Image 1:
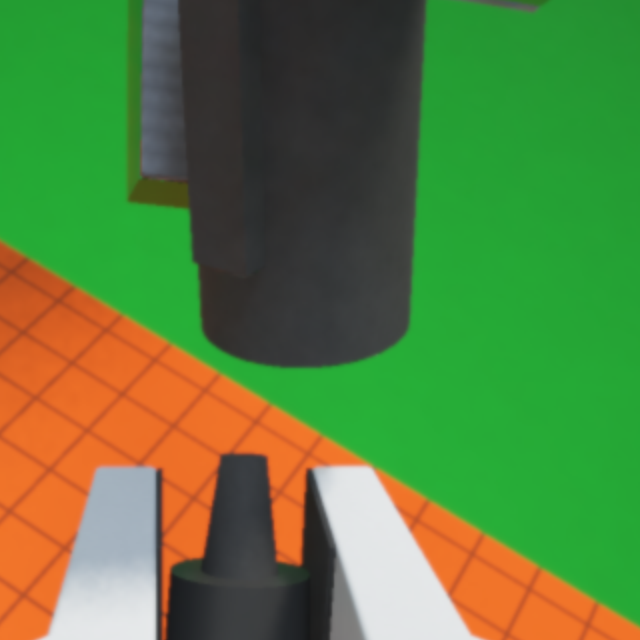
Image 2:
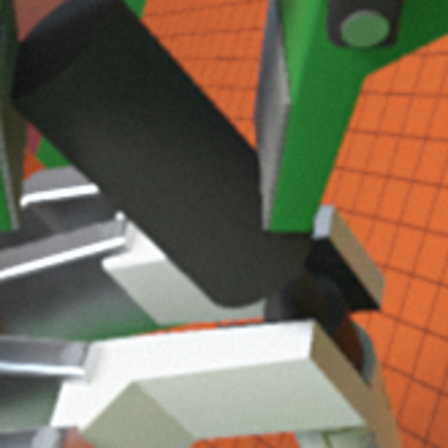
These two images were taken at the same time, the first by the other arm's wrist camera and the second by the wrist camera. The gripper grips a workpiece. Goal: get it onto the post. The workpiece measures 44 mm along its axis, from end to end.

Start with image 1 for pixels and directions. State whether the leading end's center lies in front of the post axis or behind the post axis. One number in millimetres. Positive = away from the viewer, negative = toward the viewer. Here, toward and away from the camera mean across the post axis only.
-1

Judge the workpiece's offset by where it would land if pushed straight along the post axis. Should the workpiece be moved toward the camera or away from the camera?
away from the camera

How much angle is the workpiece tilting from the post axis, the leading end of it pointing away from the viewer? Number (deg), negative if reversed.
24

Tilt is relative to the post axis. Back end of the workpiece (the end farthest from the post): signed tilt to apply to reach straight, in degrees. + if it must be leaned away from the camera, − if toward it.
24°

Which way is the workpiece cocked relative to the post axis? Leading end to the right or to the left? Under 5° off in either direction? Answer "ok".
ok

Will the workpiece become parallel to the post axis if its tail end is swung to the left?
No
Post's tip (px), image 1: [243, 455]
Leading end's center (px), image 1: [304, 323]
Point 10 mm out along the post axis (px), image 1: [247, 349]
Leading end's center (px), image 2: [258, 254]
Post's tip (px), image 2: [290, 271]
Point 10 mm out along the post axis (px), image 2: [277, 235]
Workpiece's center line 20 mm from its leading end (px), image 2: [173, 164]
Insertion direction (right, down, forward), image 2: [0.29, 0.62, 0.72]
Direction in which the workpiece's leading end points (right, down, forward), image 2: [0.62, 0.64, 0.45]
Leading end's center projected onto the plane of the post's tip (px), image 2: [276, 299]
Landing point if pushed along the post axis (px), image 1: [298, 458]

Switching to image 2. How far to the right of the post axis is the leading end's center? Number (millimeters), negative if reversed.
-3
